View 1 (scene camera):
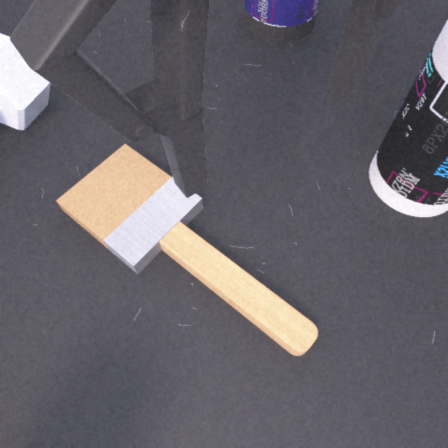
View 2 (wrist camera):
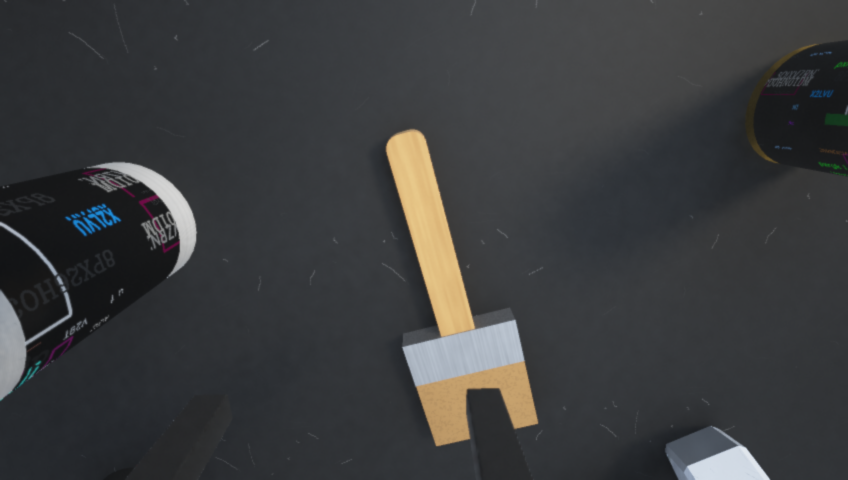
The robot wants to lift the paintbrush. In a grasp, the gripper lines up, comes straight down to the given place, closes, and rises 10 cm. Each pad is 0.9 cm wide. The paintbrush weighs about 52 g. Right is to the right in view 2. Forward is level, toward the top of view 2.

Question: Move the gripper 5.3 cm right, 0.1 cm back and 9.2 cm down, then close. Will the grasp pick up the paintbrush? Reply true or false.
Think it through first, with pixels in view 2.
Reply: Open fingertips: [415, 276] and [549, 273]
Their height above the table: 0.9 cm
Way in: clear.
The fingers overlap it by 0.3 cm from their tips.
Width at the pads: 1.7 cm
Once gripped, the pads press on it head-on.
Weight: about 52 g
Center of mass: [459, 334], 3.7 cm horizontally from the middle of where it's gripped
The pads can hold that.
Answer: true

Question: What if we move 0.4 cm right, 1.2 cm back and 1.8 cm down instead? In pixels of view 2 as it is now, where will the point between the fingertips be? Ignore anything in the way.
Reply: [371, 395]

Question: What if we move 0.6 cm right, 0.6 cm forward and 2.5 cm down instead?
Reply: [377, 337]

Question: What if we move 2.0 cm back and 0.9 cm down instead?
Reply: [356, 432]

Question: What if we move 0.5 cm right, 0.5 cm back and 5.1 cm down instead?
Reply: [380, 325]
